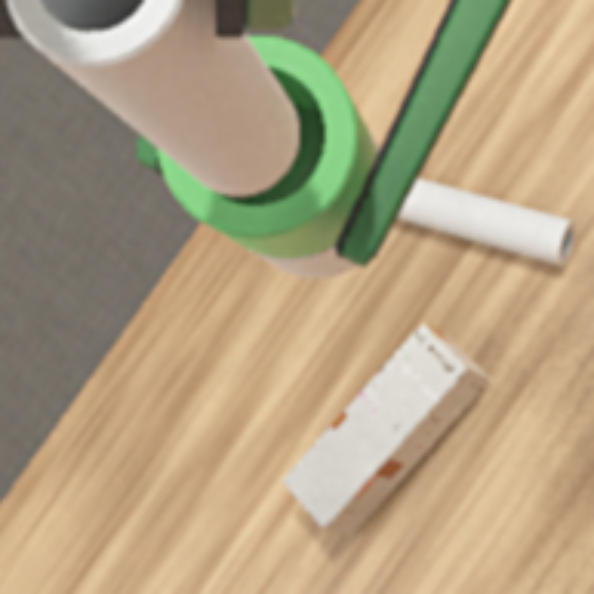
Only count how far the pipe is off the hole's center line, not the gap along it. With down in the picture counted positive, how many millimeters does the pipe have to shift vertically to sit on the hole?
-2 mm
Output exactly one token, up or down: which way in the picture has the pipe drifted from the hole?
down
